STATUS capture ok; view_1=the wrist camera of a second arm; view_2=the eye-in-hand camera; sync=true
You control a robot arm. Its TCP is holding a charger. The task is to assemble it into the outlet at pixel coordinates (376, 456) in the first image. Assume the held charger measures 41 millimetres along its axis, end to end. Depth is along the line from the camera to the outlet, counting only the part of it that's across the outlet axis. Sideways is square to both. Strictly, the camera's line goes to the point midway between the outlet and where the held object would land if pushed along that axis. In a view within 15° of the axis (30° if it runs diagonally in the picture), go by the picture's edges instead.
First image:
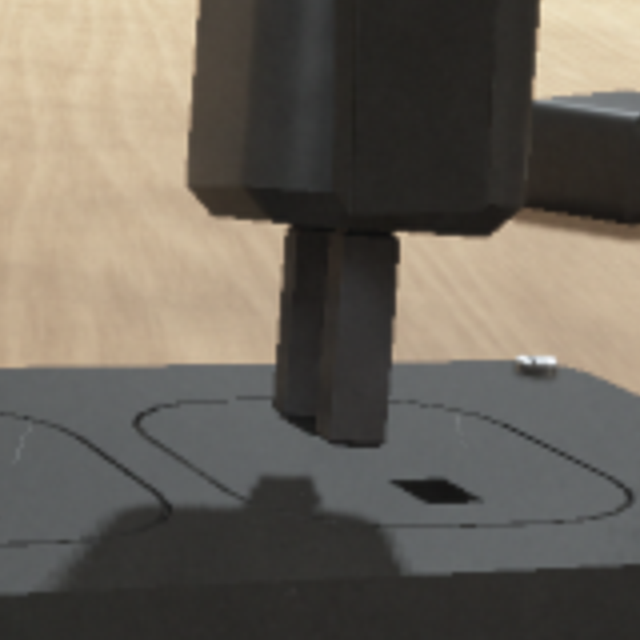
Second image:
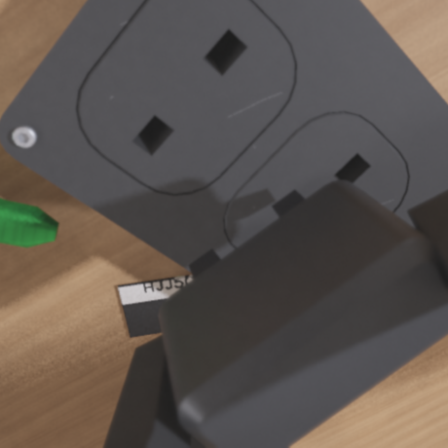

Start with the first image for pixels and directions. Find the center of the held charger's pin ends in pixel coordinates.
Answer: [324, 430]
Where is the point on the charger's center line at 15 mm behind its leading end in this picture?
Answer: [339, 231]
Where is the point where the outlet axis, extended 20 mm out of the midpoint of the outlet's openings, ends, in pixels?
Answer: [396, 214]
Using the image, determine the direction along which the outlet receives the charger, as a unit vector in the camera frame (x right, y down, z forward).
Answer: [-0.07, 0.97, 0.21]
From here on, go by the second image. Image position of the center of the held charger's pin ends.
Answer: [245, 232]
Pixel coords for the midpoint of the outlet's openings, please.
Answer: [317, 204]
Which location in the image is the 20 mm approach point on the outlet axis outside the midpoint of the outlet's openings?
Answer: [348, 253]
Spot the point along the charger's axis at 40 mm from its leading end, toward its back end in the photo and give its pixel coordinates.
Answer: [330, 365]
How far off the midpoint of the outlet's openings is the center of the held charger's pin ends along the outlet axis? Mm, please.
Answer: 5.8 mm
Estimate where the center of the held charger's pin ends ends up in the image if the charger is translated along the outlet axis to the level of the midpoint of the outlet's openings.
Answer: [241, 218]
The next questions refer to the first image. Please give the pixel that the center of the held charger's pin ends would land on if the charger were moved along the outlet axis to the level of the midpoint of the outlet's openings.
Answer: [318, 505]
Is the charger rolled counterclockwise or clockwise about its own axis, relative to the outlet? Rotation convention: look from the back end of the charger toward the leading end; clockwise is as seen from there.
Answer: clockwise
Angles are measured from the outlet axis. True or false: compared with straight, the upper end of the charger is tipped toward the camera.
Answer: False
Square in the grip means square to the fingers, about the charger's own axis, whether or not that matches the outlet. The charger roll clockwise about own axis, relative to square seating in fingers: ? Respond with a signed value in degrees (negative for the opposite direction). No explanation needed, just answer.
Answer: +0.7
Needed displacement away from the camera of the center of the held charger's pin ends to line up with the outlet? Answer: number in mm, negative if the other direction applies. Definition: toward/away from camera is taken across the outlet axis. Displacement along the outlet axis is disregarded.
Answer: +17.4
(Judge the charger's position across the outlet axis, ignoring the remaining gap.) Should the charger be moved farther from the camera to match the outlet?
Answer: Yes
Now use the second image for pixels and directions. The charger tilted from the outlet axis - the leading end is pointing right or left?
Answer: left
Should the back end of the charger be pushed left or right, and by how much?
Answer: Left, 8.5°
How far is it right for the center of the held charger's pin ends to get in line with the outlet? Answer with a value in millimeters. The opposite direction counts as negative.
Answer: +17.2
